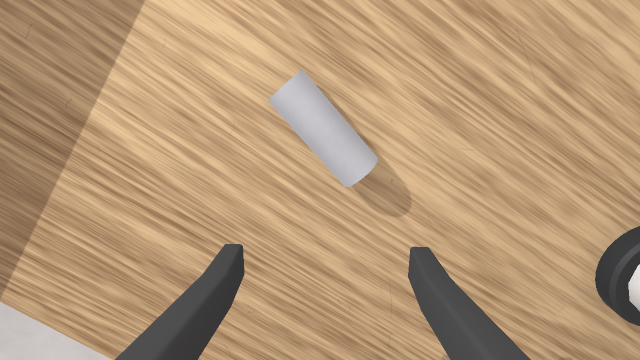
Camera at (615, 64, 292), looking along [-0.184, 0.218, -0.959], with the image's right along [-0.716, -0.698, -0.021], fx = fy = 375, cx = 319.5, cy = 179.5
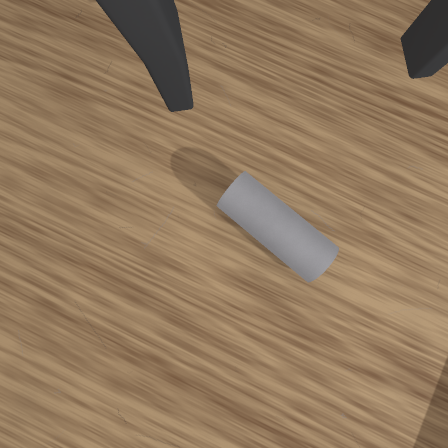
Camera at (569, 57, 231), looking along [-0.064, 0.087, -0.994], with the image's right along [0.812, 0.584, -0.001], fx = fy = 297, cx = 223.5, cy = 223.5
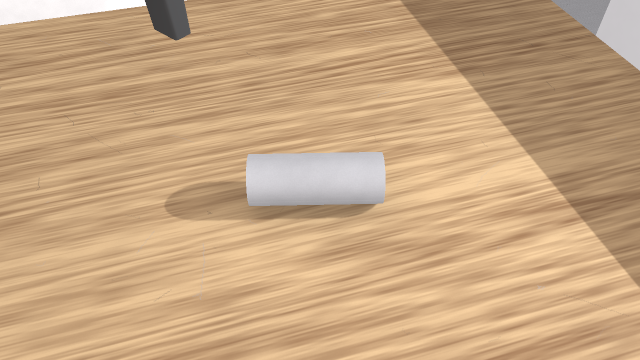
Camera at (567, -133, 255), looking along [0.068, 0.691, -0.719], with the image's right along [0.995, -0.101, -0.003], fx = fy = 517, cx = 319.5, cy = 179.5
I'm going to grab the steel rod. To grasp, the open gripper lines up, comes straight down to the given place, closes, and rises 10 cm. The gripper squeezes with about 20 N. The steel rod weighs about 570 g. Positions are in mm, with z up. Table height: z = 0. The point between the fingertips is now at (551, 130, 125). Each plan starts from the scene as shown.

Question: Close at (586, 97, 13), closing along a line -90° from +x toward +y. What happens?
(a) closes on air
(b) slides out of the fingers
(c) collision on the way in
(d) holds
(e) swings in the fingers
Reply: d

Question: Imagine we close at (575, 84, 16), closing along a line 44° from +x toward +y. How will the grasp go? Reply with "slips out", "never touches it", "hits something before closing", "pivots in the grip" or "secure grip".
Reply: hits something before closing

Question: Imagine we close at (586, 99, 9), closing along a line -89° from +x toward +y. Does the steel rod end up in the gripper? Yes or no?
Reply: Yes

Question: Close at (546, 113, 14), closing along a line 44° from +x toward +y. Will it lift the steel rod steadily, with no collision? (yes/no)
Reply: no

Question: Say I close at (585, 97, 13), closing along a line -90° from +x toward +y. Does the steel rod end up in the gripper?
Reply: Yes
